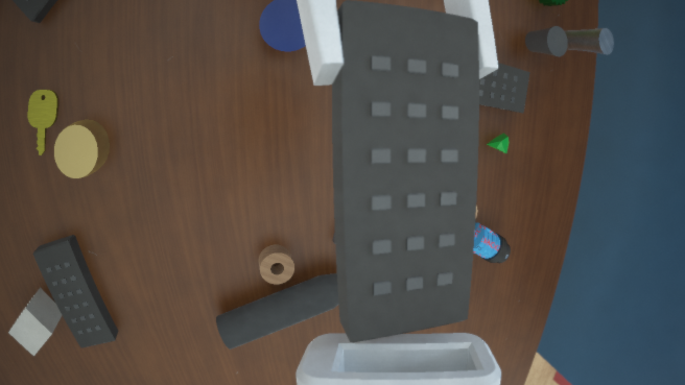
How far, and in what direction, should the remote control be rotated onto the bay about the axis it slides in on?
20 degrees clockwise
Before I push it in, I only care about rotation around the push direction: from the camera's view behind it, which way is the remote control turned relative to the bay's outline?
Counterclockwise
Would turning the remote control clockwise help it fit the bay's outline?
Yes.
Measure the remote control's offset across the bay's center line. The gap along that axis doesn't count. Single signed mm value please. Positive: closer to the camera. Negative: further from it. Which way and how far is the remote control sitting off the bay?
-9.9
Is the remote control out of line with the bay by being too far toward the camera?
No
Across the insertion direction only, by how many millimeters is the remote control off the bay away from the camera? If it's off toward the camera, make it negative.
+9.9 mm
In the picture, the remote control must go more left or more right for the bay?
More right
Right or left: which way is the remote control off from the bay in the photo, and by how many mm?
Left, 1.0 mm
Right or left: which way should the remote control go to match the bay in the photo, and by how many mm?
Right, 1.0 mm
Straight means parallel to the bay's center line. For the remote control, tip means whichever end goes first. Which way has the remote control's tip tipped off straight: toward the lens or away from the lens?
Away from the lens, by 5°.
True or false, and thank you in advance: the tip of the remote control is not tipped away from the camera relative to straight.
False
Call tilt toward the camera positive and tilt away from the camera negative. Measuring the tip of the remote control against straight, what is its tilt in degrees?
-5°
